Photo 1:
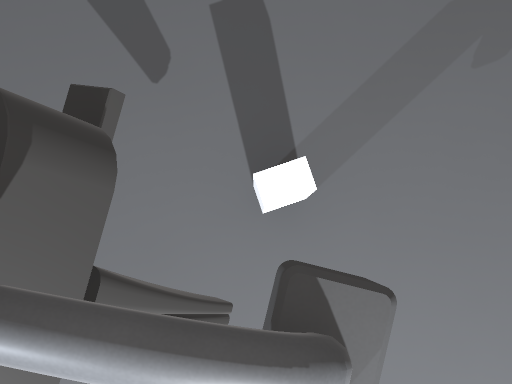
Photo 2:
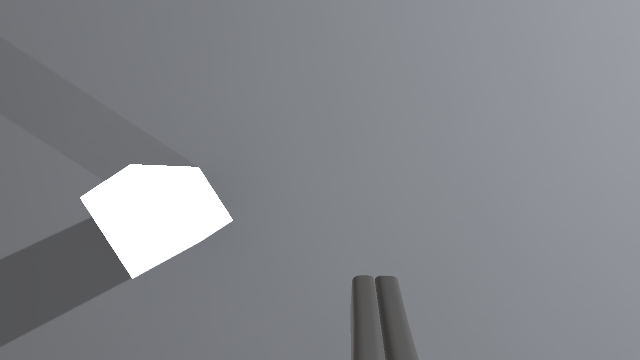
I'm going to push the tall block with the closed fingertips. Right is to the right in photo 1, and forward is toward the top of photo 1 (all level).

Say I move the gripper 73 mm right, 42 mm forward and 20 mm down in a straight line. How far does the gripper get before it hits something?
All the way
